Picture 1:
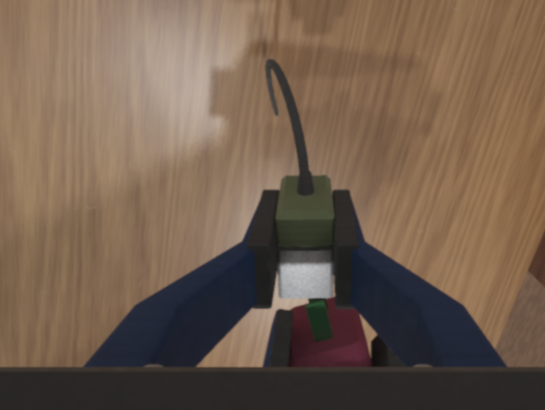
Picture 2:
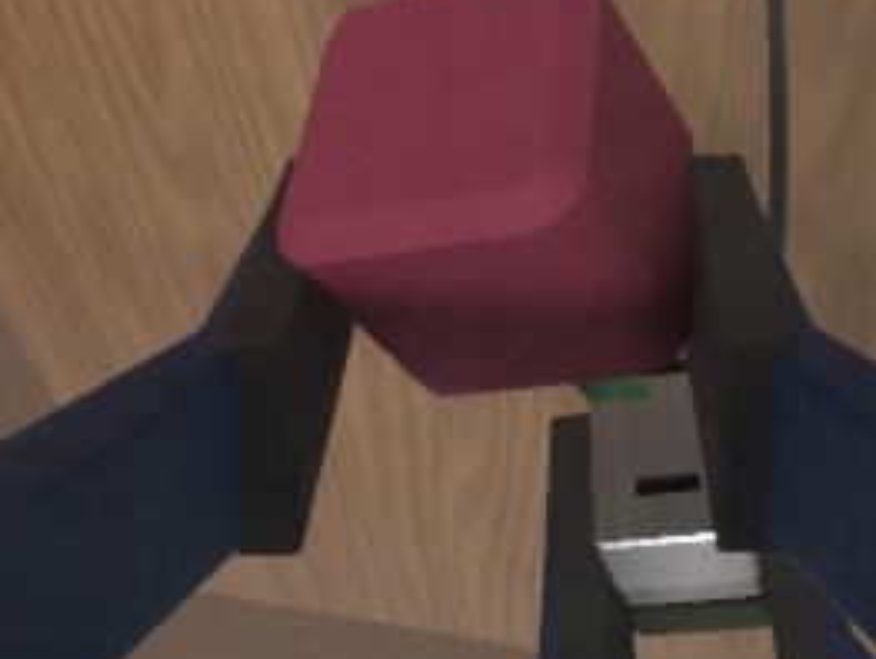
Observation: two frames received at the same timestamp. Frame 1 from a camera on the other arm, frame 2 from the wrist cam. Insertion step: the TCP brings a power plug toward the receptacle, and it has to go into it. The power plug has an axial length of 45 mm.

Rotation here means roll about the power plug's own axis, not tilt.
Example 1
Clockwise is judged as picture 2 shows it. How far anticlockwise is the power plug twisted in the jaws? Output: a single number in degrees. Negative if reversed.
-6
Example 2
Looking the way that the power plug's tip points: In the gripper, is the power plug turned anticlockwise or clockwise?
Clockwise
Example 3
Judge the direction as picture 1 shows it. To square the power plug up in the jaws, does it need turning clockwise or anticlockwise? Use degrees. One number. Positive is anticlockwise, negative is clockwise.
-6
